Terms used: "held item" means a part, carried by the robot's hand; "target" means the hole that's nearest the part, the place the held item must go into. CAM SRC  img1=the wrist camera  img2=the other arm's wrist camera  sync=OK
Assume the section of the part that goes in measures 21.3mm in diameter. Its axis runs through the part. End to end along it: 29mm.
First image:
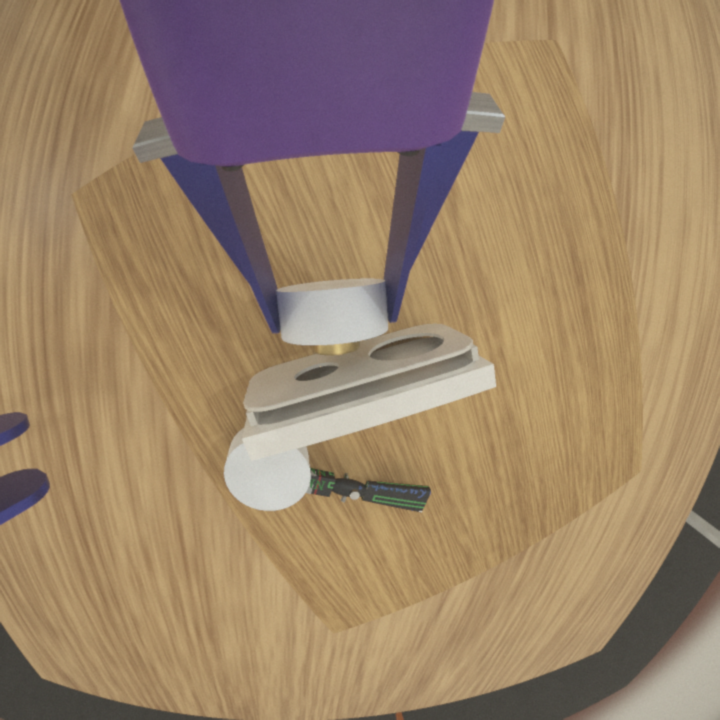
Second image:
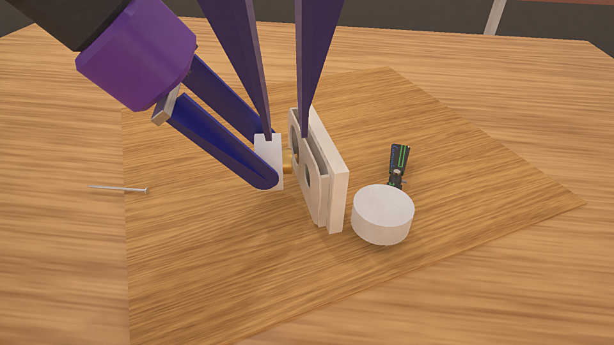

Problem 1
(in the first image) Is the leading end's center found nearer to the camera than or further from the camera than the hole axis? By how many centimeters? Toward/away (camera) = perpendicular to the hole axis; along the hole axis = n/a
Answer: Nearer, 0.81 cm

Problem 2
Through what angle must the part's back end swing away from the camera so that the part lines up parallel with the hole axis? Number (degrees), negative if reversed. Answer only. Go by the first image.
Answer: 0

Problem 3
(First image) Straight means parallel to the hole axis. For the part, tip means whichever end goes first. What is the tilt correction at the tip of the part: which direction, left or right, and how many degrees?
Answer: Right, 9°
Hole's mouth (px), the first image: (316, 371)
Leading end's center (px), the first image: (336, 349)
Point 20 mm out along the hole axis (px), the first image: (304, 331)
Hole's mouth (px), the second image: (306, 175)
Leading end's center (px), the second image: (291, 161)
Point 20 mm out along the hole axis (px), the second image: (282, 179)
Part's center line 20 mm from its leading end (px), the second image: (267, 162)
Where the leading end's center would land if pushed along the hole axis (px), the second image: (303, 159)
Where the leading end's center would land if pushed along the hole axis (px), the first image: (341, 369)

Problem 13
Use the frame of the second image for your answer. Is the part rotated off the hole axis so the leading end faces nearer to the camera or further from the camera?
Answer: Nearer

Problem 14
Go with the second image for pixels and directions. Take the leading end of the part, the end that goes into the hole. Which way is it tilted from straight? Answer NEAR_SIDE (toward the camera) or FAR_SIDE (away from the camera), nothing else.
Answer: NEAR_SIDE

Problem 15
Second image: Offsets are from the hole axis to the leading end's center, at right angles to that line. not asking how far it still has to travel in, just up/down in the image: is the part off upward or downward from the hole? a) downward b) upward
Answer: b

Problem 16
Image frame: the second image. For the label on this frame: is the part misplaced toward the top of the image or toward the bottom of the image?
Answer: Top

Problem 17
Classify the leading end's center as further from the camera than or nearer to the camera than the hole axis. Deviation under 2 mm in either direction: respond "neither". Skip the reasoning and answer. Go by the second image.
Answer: Further

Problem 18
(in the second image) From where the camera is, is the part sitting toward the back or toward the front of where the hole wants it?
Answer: back
